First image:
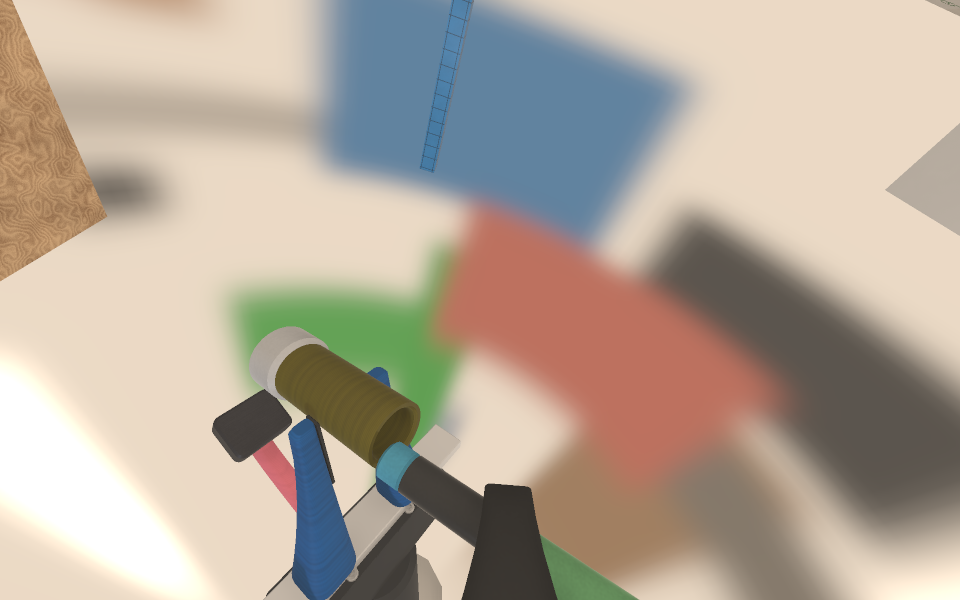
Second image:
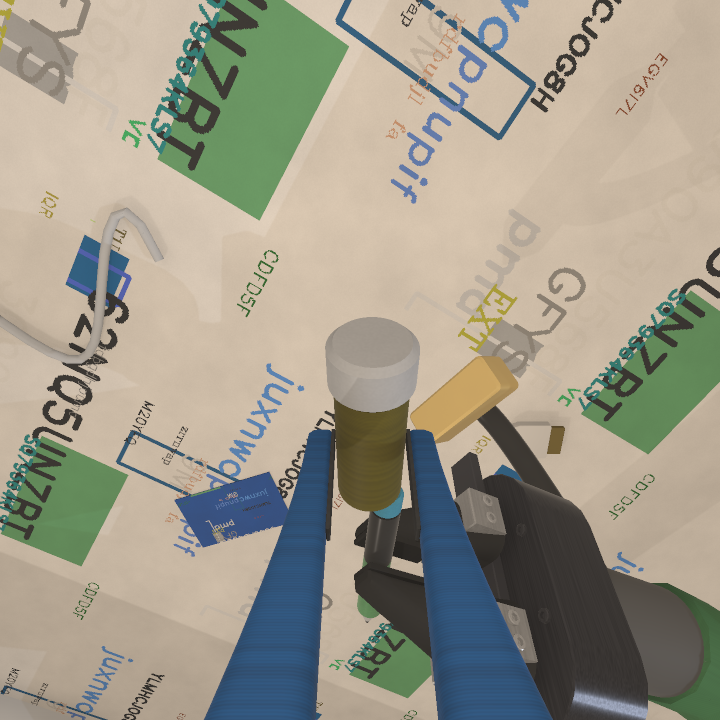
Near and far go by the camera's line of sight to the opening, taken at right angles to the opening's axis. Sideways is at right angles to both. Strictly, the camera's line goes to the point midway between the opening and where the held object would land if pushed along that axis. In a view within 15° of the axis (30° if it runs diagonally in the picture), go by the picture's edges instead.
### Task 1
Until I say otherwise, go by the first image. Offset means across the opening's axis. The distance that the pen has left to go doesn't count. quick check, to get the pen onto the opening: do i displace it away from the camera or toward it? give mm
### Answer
away from the camera, 1.7 mm
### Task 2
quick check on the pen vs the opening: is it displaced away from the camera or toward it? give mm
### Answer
toward the camera, 1.7 mm
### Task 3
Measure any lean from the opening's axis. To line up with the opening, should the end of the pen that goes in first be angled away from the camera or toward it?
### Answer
away
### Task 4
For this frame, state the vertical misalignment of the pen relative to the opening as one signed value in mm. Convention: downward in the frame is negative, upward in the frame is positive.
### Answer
-6.2 mm
